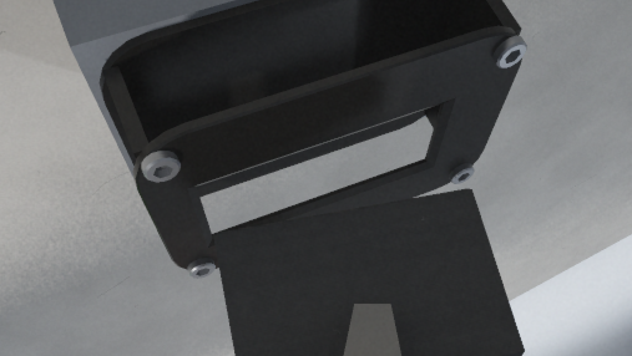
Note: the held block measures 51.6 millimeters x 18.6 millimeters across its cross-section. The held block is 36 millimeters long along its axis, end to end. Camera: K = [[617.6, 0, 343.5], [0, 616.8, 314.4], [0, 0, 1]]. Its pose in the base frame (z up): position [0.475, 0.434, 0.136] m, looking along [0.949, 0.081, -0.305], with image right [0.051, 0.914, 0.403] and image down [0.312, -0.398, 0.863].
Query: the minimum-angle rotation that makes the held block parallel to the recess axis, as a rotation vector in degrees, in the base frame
[-11, -1, 0]
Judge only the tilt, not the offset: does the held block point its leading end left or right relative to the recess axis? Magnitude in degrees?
11 degrees right
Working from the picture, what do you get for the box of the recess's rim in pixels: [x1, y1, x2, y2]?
[198, 106, 446, 241]
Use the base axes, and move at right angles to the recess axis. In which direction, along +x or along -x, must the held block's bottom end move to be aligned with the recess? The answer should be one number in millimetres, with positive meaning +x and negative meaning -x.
0.7
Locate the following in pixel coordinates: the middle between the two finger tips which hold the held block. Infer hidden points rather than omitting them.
(372, 346)
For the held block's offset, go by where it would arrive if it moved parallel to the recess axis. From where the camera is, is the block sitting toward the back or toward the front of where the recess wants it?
front
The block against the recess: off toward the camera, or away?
toward the camera
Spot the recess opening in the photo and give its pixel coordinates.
(326, 176)
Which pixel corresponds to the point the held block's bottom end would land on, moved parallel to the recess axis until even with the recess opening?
(317, 178)
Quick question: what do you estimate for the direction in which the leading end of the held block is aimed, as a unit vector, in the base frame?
[-0.02, 0.19, -0.98]
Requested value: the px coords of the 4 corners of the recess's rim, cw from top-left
(198, 190), (446, 106), (428, 164), (214, 241)
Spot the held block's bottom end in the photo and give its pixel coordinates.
(342, 229)
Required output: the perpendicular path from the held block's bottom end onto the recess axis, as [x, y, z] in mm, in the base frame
[0.7, 2.0, 0.0]
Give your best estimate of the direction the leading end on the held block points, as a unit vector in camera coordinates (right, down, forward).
[-0.22, -0.93, 0.29]
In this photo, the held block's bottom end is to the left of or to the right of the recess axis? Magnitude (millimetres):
1.8 mm left
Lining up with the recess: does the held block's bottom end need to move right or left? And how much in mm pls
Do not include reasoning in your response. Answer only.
1.8 mm right
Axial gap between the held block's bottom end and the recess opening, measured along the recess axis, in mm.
13.4 mm
